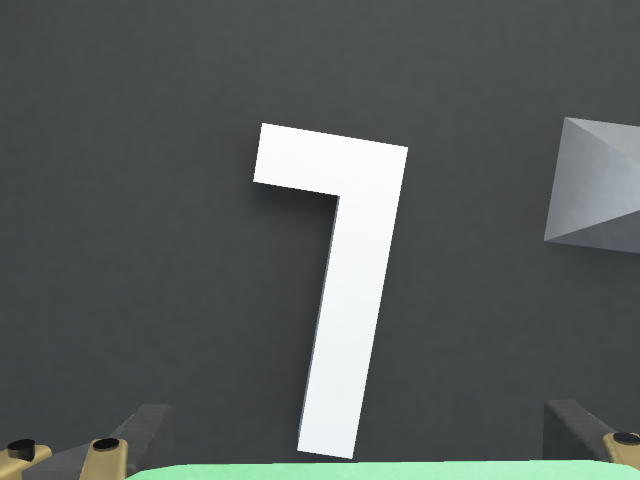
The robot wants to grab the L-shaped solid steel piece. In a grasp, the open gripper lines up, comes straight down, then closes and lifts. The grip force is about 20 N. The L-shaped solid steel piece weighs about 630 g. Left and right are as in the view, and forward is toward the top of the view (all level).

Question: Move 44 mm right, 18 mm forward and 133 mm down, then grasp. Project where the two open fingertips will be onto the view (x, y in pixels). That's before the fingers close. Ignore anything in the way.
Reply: [346, 273] and [536, 271]

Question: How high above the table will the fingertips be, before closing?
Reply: 11 mm

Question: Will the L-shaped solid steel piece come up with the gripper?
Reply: No.
